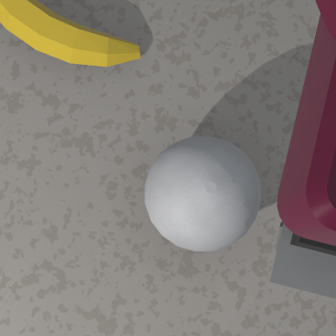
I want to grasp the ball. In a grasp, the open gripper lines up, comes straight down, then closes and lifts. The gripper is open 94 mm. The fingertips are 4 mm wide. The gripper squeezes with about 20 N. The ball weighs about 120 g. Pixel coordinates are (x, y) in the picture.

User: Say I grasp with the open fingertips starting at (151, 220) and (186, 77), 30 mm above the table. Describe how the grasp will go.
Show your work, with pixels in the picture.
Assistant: Way in: a finger hits the ball at (155, 219).
Answer: A finger hits the ball on the way in.
